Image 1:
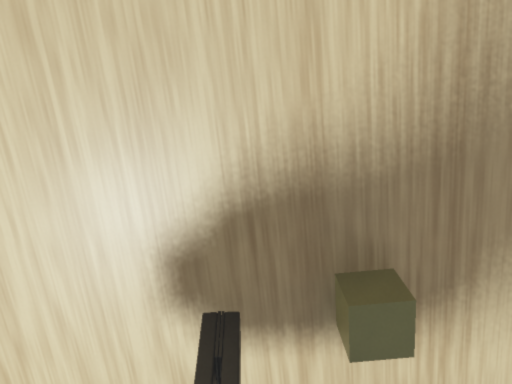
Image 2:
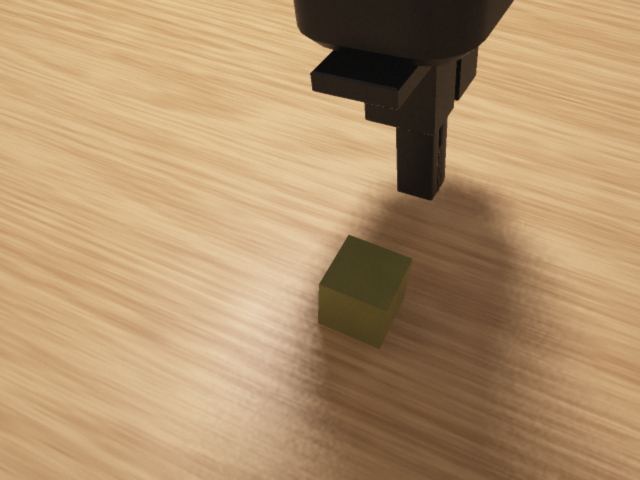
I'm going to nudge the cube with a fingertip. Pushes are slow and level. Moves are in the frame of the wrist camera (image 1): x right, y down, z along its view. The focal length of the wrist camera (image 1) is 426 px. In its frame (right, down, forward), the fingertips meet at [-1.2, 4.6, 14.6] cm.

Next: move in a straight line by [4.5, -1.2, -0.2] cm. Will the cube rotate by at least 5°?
Yes.
